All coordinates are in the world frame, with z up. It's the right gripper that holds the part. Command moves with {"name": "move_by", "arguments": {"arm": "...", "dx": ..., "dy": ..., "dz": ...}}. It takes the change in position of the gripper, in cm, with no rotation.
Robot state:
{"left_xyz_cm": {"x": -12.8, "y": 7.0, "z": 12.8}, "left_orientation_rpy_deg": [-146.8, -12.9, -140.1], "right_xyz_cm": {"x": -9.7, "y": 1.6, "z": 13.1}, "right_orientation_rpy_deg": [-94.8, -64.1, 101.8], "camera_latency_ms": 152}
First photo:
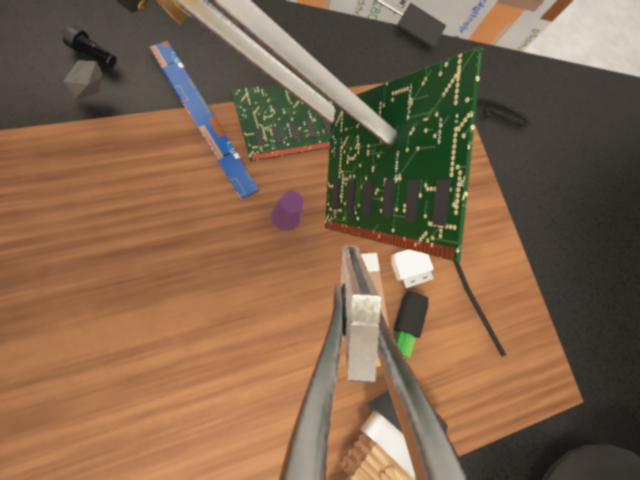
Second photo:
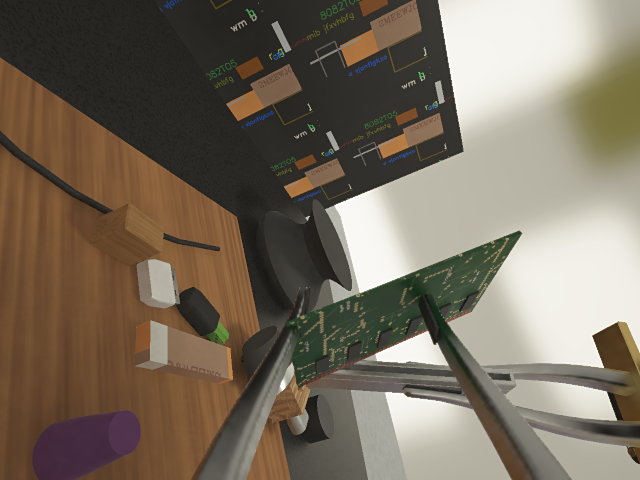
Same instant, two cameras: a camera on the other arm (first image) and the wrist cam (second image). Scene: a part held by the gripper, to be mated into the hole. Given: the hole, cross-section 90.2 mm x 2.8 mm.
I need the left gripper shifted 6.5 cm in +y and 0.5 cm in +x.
{"name": "move_by", "arguments": {"arm": "left", "dx": 0.5, "dy": 6.5, "dz": 0.0}}
